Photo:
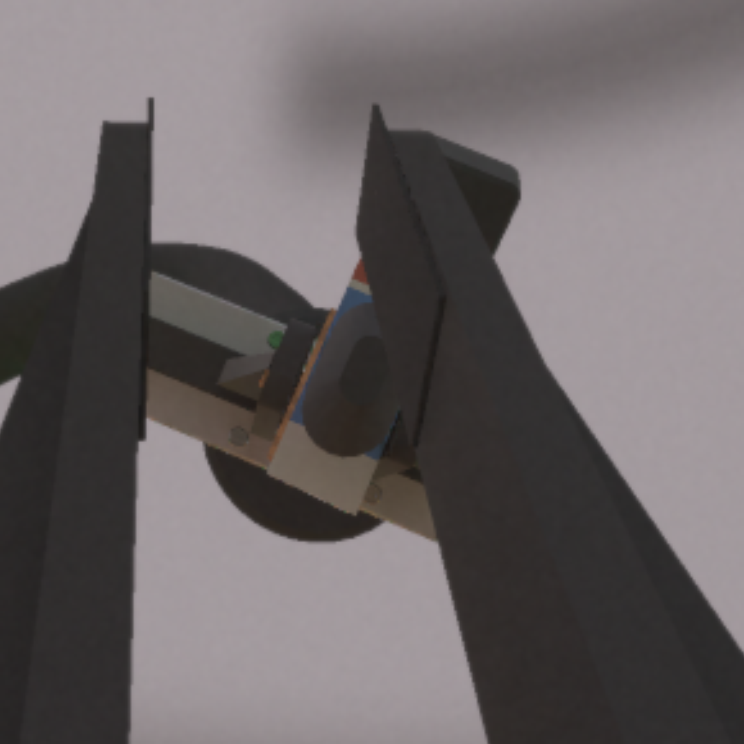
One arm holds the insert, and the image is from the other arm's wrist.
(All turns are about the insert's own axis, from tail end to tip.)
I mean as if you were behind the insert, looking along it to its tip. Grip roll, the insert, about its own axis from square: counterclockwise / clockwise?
Counterclockwise

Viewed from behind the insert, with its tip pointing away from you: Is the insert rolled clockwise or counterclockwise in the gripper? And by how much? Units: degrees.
2.3° counterclockwise

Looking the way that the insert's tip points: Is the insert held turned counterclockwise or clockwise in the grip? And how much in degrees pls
2.3° counterclockwise
